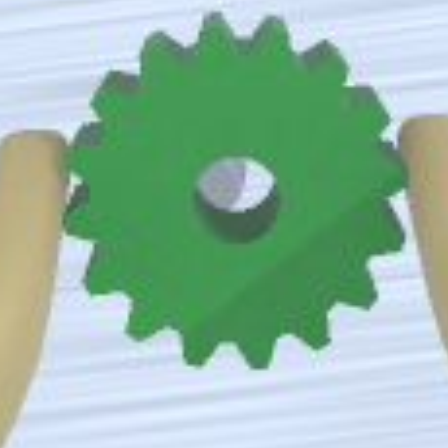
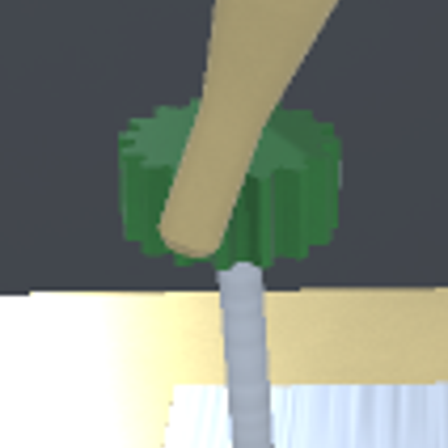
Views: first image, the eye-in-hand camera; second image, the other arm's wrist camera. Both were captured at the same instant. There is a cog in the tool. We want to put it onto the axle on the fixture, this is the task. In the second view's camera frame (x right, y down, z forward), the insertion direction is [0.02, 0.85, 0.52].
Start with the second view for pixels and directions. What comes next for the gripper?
Tilt the cog's rear end 3 deg to the left and 2 deg nearer to the camera, pivoting on its leading end. Move the cog 0.7 mm to the right and 2.3 mm nearer to the camera. Then slide it straight on.
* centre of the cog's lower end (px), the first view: (235, 171)
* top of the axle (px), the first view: (211, 184)
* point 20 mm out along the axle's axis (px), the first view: (195, 232)
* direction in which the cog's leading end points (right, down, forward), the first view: [-0.03, -0.15, 0.99]
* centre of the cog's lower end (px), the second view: (230, 223)
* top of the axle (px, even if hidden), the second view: (237, 238)
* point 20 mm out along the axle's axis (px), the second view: (226, 85)
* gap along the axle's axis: 0.9 mm
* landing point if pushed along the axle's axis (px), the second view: (231, 230)
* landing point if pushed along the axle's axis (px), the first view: (235, 169)
